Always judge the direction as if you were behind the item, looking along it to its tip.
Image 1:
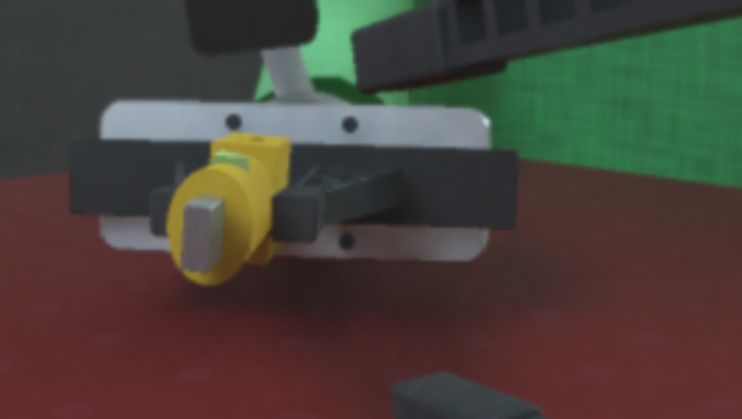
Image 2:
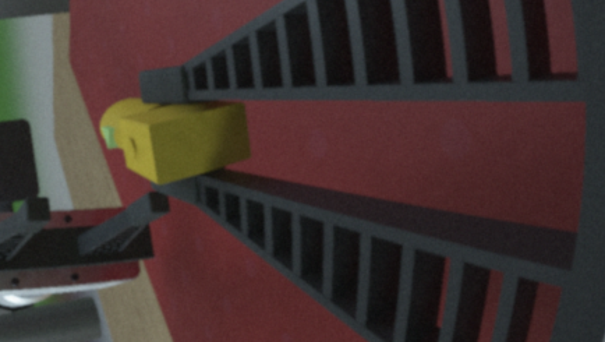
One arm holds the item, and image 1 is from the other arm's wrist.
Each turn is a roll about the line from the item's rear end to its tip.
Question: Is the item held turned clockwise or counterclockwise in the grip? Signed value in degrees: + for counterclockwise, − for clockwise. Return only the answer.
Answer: +4

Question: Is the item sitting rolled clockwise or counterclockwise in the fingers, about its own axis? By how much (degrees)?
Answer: 4 degrees counterclockwise
